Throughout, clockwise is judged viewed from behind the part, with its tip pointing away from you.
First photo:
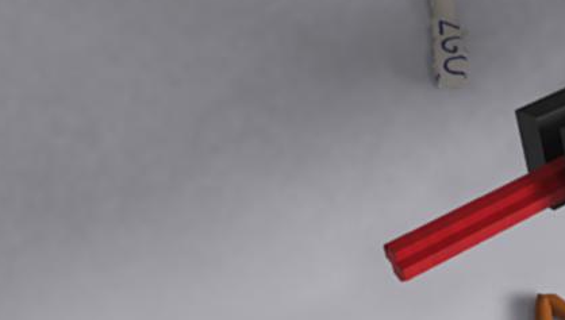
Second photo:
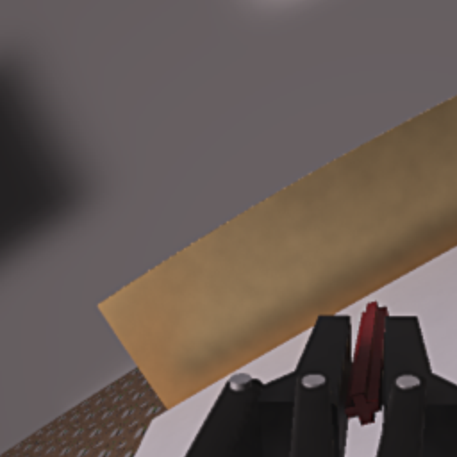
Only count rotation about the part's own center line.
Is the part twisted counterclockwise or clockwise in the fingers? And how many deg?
Counterclockwise, 17°

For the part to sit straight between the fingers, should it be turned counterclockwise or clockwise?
Clockwise
